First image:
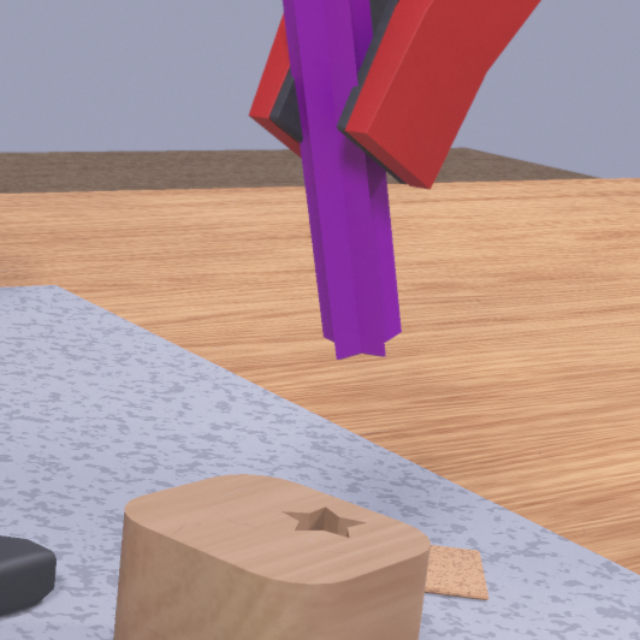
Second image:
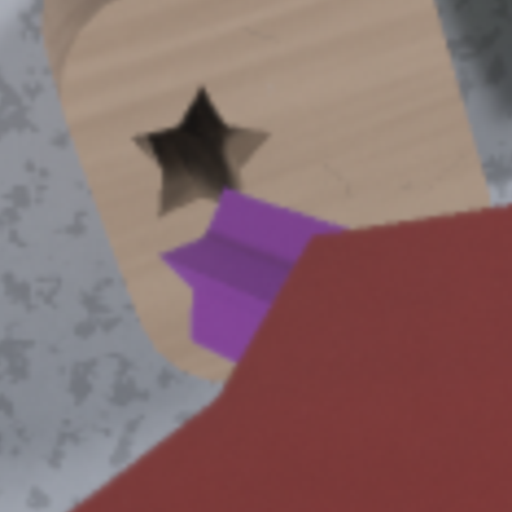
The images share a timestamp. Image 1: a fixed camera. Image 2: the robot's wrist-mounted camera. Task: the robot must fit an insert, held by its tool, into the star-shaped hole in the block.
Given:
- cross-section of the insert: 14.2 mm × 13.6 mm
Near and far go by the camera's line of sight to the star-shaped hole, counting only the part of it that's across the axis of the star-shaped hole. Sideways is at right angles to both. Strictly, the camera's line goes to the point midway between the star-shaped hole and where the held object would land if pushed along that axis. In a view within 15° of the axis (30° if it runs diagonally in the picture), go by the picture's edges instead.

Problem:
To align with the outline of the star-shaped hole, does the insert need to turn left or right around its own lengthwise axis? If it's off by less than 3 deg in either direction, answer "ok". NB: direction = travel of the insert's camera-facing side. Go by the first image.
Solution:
ok
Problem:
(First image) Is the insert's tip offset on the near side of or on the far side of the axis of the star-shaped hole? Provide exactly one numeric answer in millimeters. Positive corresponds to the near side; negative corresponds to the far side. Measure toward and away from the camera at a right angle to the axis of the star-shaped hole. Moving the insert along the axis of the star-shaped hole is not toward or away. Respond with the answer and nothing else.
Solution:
-1.8
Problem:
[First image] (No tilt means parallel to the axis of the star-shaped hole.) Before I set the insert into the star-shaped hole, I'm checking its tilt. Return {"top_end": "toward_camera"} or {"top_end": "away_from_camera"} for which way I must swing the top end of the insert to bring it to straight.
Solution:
{"top_end": "away_from_camera"}
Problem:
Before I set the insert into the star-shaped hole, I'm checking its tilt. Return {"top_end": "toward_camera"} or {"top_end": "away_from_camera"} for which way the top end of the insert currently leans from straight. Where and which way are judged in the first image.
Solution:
{"top_end": "toward_camera"}
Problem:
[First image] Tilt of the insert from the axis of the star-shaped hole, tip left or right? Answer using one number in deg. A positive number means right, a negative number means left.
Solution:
11.0
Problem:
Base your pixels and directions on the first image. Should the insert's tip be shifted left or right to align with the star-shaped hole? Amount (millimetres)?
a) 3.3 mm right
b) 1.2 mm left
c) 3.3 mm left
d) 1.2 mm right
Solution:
c
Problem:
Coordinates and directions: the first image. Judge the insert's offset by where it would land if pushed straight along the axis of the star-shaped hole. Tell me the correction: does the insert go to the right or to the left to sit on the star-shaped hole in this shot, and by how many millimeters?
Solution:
To the left, 3.3 millimeters
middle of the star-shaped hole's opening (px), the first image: (323, 521)
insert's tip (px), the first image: (362, 343)
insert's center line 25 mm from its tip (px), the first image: (348, 221)
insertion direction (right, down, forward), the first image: [-0.08, 0.97, 0.22]
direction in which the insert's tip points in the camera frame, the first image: [0.16, 0.87, 0.46]
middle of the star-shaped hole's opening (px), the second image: (201, 157)
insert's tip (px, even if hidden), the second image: (225, 267)
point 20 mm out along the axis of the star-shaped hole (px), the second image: (236, 218)
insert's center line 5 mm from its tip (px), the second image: (254, 278)
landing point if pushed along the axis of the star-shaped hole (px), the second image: (168, 154)
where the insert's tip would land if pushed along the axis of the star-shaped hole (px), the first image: (341, 520)
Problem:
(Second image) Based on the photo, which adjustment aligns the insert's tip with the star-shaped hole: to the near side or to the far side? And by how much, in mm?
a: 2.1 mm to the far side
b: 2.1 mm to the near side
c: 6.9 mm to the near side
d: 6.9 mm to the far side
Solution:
a
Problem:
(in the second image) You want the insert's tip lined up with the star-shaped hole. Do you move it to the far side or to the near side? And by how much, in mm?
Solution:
2.1 mm to the far side
